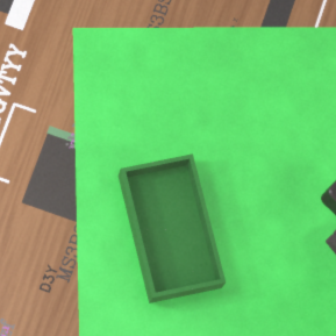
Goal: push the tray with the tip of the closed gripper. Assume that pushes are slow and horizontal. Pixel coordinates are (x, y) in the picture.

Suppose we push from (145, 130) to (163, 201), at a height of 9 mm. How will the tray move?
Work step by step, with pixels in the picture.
In the picture, it goes mostly down.
The center of mass is at (170, 229).
The push's line passes through the center of mass.
Pushing down, through the center of mass, slides it with almost no turn.
Answer: It slides along with almost no turn.
